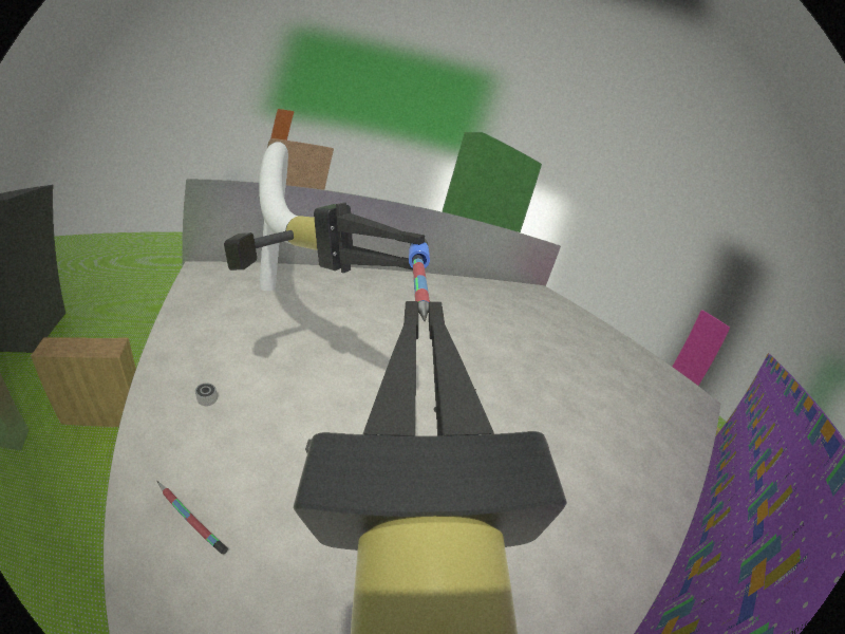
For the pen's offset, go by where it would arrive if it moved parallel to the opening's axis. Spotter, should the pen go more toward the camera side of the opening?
No

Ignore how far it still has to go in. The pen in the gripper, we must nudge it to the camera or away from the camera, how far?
Away from the camera, 2.3 mm.

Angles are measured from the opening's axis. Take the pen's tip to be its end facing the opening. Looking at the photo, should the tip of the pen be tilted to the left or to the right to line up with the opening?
To the right.

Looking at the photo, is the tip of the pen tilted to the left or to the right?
To the left.
